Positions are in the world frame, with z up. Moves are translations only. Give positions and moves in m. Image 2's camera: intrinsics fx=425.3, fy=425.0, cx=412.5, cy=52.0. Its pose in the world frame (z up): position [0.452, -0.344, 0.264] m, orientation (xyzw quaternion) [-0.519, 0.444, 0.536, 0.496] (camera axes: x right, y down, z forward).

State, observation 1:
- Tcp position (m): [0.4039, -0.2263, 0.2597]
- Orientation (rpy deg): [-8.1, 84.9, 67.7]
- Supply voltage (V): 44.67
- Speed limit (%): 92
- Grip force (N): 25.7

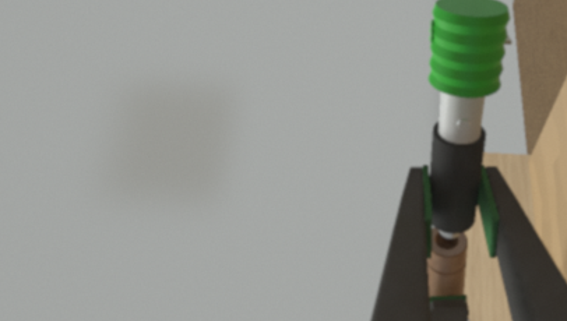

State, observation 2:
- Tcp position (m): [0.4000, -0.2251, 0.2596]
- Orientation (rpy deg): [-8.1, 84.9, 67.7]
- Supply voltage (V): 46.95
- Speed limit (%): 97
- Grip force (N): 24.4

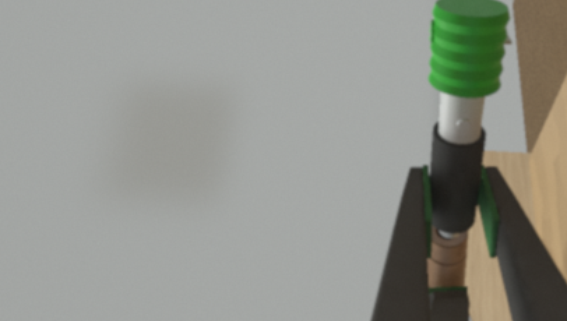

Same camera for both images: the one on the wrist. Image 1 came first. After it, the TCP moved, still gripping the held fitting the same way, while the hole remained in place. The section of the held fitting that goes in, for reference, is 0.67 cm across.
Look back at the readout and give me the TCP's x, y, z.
[0.4000, -0.2251, 0.2596]
